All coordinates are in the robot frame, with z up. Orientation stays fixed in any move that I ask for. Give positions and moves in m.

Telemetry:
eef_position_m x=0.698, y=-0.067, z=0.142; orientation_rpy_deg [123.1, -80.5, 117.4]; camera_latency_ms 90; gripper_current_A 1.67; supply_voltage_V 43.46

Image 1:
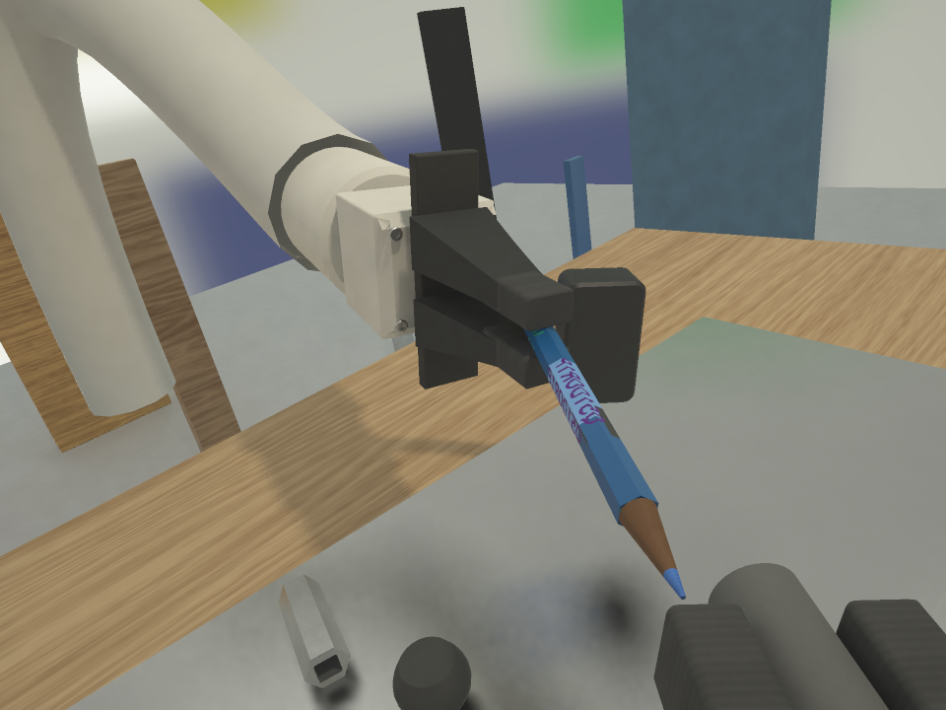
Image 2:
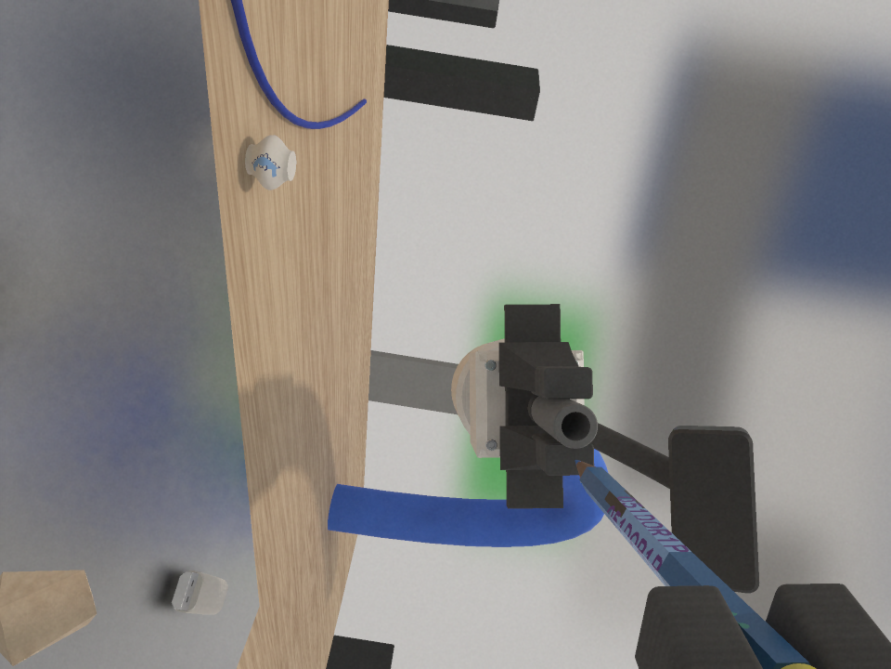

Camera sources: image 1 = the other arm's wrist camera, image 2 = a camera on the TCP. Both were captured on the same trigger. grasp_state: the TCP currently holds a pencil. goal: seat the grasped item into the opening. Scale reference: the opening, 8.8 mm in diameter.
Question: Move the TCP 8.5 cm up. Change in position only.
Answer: x=0.000, y=0.000, z=0.085
